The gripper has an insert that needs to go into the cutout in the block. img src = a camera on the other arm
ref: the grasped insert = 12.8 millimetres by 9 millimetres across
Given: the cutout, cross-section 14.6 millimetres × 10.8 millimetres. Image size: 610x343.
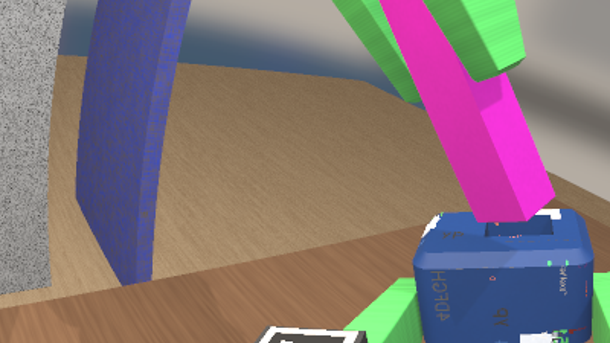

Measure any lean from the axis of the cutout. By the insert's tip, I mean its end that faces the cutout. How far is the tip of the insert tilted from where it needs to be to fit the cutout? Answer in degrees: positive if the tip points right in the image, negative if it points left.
+20°

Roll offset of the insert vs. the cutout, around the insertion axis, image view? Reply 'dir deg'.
cw 39

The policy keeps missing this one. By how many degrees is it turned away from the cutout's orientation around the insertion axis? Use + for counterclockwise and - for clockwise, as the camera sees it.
-39°

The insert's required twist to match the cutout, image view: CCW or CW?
CCW

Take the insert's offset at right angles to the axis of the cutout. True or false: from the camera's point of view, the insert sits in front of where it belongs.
True
